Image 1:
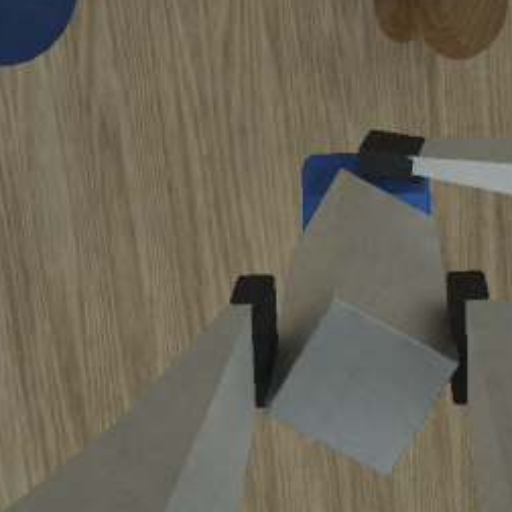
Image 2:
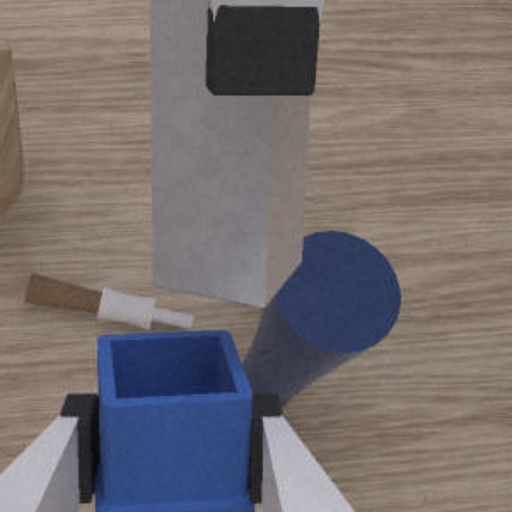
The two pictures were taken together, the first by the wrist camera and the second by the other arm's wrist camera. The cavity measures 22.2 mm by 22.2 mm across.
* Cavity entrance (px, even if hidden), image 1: (366, 254)
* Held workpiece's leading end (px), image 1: (361, 236)
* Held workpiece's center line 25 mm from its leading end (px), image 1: (361, 288)
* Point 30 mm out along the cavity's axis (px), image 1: (365, 311)
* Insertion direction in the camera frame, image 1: [0.02, -0.19, 0.98]
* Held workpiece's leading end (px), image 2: (229, 274)
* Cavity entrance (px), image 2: (170, 365)
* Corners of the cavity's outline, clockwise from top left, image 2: (110, 340), (218, 335), (237, 392), (116, 398)
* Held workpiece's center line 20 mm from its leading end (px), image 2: (231, 173)
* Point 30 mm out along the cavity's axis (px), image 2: (172, 219)
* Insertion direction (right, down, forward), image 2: [-0.02, 0.93, 0.36]
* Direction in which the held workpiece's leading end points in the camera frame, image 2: [-0.01, 0.93, 0.37]
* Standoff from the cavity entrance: 18.4 mm
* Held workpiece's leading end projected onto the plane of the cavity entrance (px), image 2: (226, 361)
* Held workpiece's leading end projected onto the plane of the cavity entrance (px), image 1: (362, 206)

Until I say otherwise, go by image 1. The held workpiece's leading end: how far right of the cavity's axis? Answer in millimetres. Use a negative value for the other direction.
-1.1

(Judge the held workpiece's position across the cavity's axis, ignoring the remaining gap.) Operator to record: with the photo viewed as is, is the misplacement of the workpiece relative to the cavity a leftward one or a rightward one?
Leftward

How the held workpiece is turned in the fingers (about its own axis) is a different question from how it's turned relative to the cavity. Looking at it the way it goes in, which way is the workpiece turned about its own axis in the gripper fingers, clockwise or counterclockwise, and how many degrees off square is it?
31° clockwise

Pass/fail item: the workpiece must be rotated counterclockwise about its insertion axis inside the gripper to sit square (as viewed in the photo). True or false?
True

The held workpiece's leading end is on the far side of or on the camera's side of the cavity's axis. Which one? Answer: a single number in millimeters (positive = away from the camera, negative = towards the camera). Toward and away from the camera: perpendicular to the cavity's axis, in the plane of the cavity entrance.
-10.9

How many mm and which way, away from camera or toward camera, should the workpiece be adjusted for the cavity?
10.9 mm away from the camera.

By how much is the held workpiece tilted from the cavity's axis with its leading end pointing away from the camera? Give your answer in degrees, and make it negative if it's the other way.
-1

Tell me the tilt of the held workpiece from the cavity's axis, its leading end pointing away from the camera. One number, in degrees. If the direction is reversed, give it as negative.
-1

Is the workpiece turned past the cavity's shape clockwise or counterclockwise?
clockwise

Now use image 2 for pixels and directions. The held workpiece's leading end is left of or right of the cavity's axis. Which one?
Right

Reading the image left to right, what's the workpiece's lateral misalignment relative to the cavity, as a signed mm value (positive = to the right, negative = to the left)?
+10.7 mm
